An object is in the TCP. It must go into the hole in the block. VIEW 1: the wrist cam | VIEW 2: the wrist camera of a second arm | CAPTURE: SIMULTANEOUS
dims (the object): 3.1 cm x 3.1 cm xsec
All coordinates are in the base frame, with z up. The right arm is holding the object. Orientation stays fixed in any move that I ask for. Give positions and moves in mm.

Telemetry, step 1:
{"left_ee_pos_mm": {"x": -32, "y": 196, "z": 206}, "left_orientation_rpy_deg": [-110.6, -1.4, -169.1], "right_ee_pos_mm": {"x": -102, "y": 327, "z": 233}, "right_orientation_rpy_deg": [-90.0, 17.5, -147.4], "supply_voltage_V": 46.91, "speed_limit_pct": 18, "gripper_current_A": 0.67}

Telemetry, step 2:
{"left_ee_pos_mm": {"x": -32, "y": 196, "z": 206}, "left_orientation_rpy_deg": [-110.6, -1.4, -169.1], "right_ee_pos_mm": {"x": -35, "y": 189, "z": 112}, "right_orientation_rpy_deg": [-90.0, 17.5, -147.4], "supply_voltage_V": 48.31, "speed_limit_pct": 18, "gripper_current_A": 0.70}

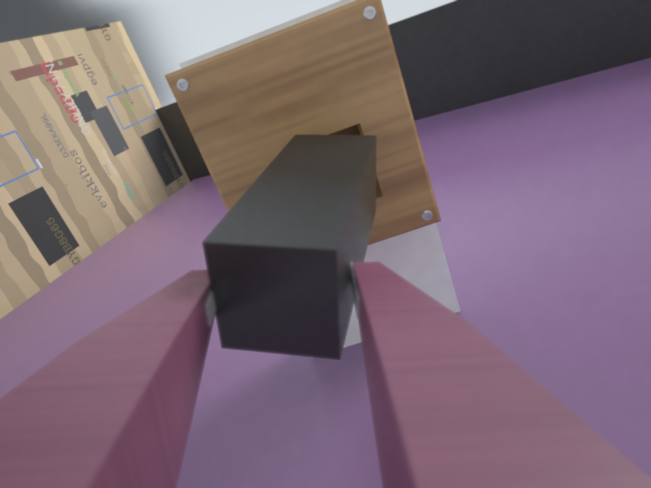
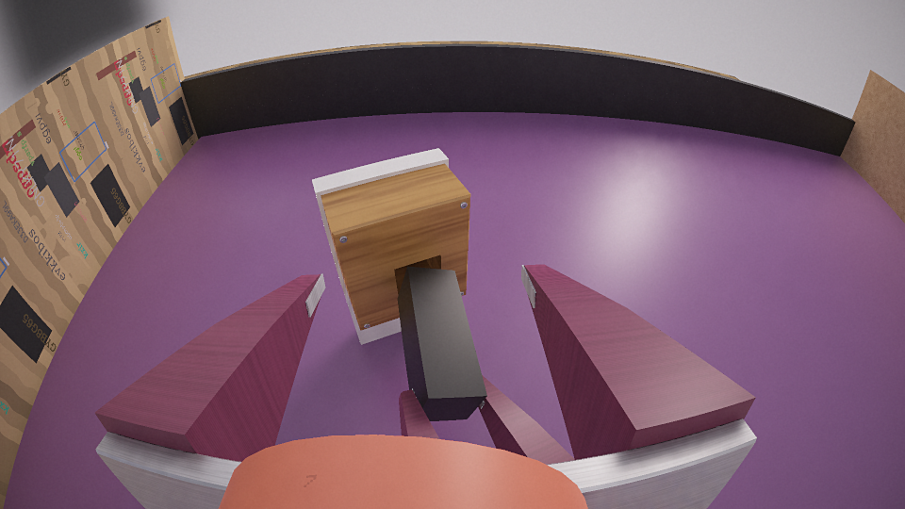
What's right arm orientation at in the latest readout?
[-90.0, 17.5, -147.4]
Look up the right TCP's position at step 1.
{"x": -102, "y": 327, "z": 233}
